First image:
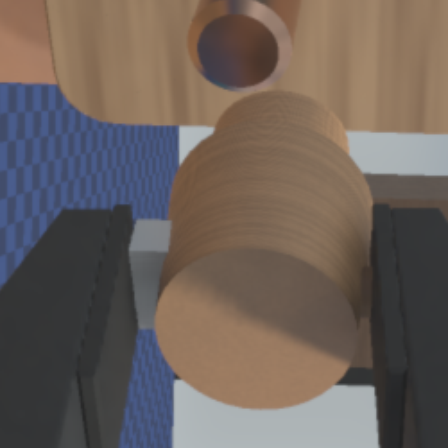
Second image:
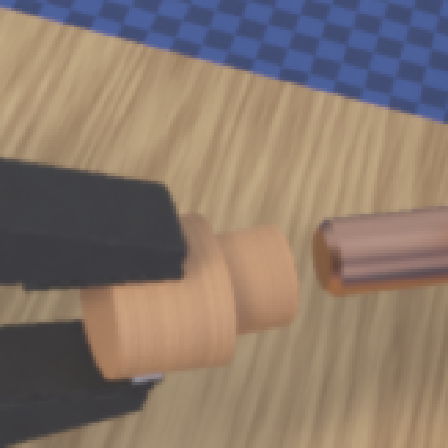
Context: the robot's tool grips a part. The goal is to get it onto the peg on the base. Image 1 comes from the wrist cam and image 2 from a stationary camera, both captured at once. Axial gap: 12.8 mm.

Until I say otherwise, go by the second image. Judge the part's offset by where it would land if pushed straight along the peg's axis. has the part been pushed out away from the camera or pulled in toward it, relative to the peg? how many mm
pulled in toward the camera, 11.6 mm
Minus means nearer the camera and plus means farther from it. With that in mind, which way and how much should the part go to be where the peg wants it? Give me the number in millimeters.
+11.6 mm
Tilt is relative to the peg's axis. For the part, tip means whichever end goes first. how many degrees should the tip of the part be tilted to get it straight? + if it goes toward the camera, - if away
+4°
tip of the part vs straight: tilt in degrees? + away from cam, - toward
+4°
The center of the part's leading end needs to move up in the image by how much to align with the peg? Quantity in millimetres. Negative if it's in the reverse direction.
2.1
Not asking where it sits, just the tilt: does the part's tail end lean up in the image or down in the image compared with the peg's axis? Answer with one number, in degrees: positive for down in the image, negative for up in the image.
4
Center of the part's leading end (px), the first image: (280, 146)
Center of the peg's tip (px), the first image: (238, 51)
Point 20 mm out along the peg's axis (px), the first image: (220, 115)
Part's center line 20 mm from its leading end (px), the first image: (269, 233)
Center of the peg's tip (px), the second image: (321, 258)
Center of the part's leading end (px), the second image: (279, 274)
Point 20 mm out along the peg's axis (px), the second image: (231, 269)
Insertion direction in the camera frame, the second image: [0.96, -0.04, 0.26]
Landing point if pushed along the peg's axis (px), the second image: (339, 267)
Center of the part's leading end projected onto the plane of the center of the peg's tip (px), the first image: (288, 104)
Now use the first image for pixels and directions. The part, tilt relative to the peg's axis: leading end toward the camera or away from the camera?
Toward
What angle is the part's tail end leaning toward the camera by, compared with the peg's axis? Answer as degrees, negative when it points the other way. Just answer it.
-5
